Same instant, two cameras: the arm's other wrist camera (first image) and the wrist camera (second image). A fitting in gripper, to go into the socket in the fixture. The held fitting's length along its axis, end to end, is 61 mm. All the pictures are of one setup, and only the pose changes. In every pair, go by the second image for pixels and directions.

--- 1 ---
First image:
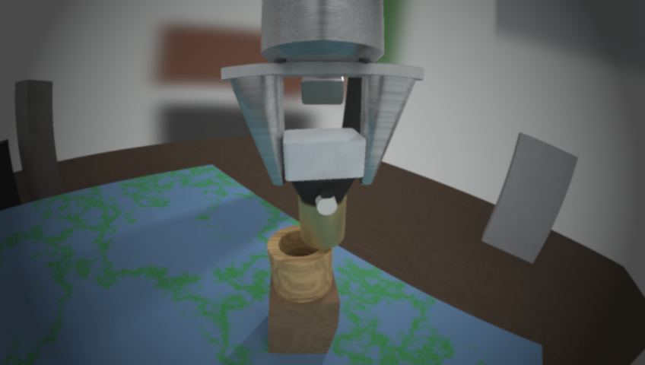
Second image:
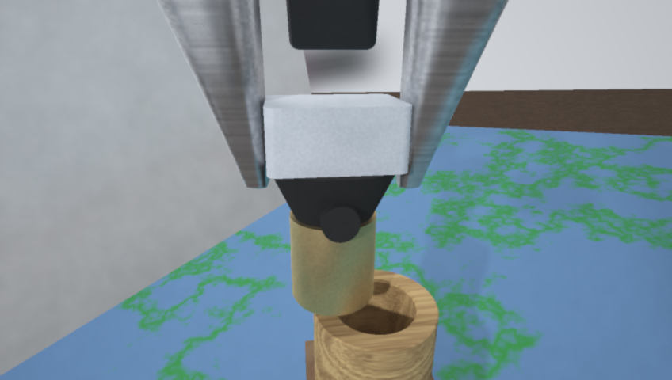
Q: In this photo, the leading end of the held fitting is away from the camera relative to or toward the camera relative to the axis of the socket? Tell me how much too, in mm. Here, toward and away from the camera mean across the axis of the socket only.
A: toward, 1 mm
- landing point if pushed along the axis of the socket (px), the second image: (332, 304)

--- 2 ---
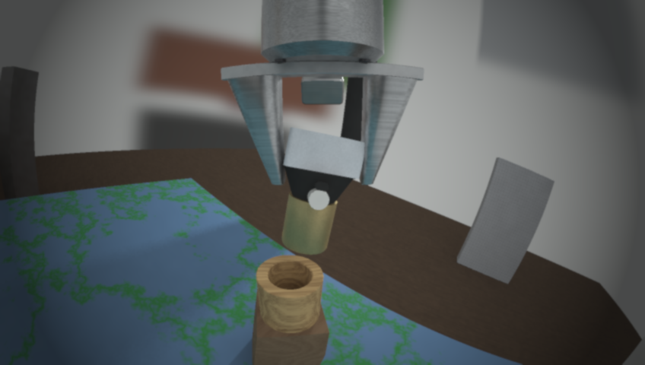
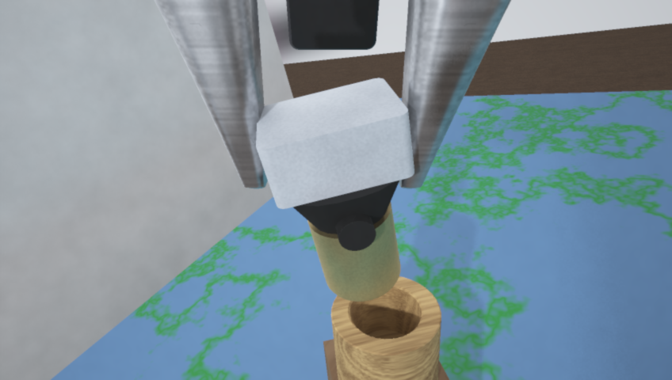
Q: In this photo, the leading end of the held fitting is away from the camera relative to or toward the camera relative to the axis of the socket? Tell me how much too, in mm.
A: toward, 4 mm
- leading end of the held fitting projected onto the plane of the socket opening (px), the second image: (365, 317)

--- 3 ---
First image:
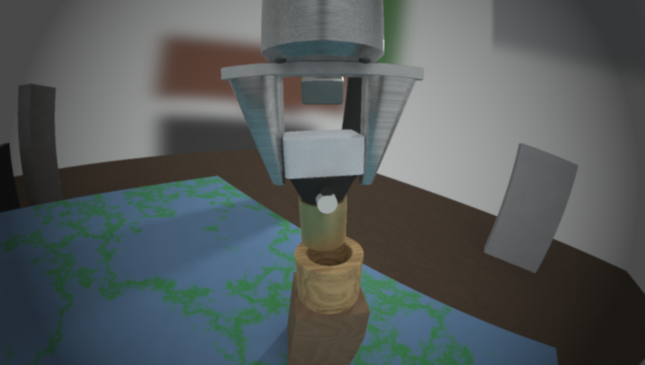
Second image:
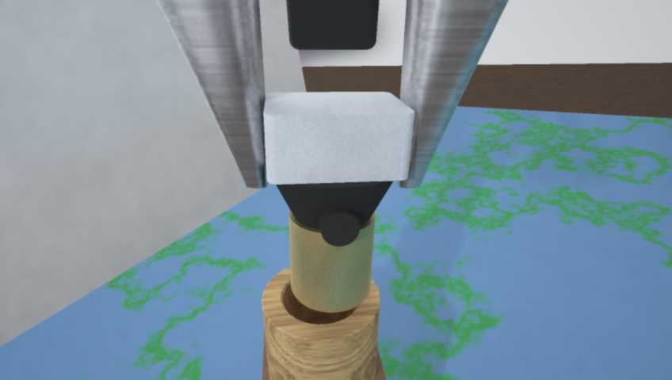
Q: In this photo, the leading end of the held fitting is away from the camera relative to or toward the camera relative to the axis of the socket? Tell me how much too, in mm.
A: toward, 4 mm
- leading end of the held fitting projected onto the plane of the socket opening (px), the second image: (330, 301)

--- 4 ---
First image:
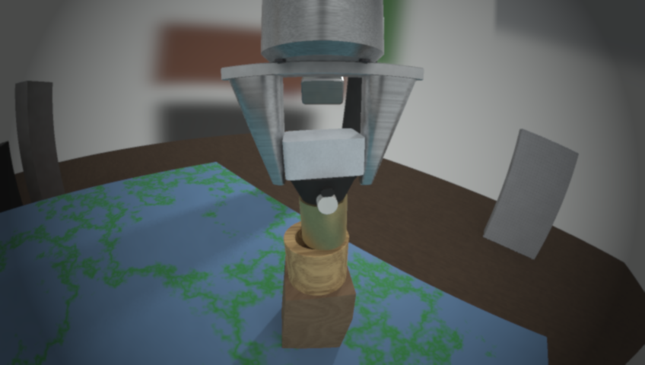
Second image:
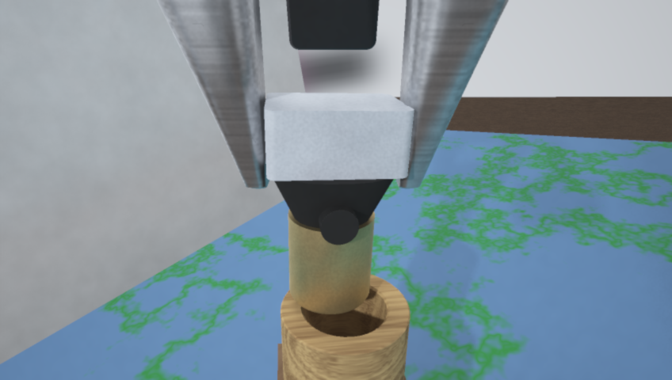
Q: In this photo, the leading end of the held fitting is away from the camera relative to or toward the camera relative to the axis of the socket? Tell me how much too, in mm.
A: away, 5 mm
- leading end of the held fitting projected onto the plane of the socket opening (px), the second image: (329, 294)

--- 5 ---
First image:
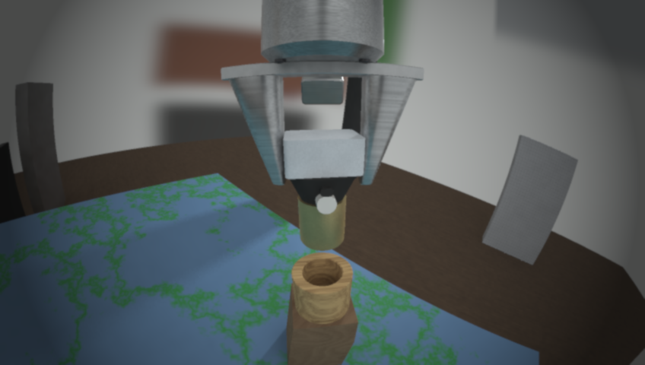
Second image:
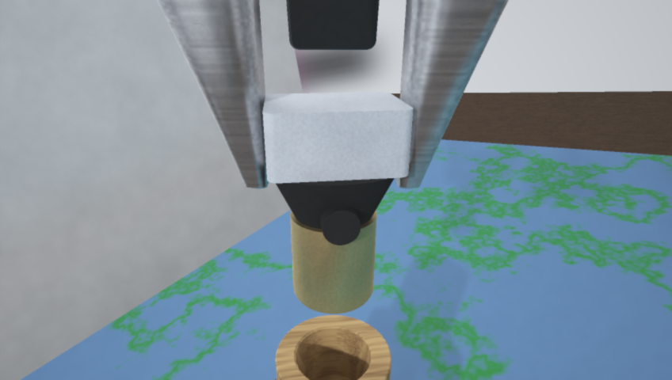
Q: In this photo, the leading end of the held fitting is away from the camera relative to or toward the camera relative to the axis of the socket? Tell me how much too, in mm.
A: 0 mm
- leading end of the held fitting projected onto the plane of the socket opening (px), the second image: (333, 353)
